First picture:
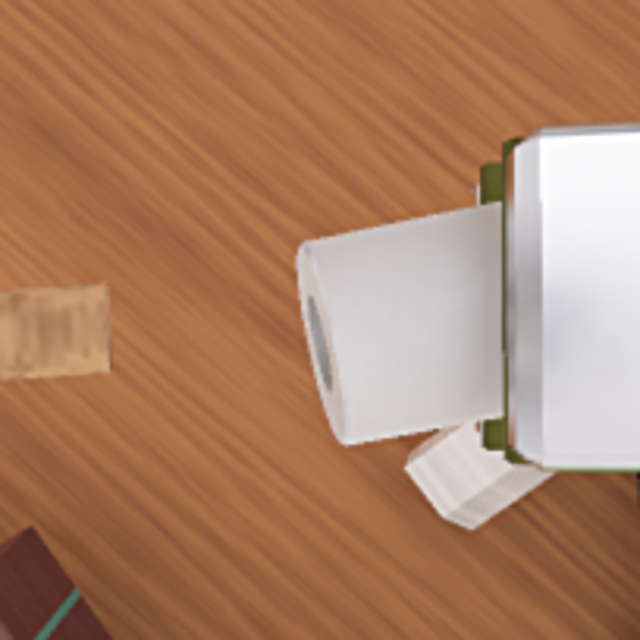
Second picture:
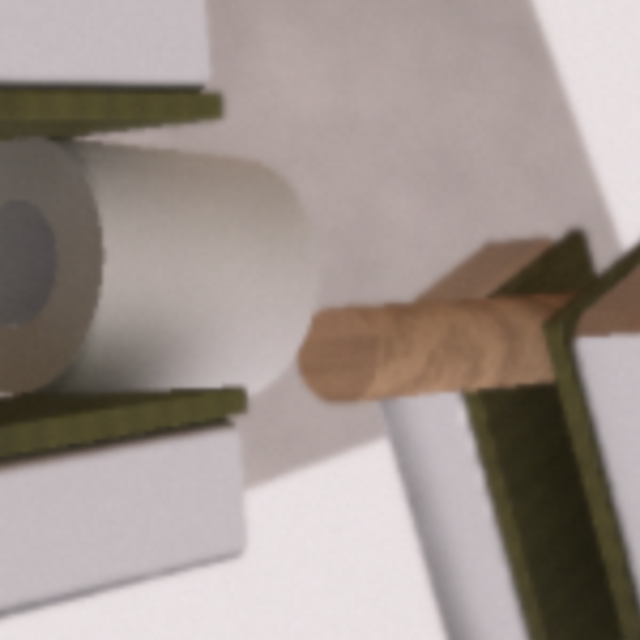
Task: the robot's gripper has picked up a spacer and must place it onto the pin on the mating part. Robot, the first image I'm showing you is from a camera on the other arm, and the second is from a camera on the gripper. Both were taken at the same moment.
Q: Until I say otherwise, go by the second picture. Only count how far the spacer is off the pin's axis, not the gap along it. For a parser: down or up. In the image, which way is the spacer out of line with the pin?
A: up
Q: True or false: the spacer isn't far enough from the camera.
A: True
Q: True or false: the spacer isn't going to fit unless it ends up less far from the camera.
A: False
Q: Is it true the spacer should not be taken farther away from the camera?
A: No
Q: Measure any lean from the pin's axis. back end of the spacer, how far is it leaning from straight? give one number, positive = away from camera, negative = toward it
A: +8°
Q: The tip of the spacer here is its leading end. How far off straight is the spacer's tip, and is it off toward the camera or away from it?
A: 8°, toward the camera
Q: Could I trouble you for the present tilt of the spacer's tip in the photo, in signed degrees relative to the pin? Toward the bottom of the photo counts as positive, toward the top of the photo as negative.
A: +5°
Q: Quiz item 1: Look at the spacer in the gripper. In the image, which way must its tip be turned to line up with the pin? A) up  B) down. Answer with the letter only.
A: A
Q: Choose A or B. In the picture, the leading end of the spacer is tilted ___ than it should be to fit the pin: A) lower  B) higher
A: A
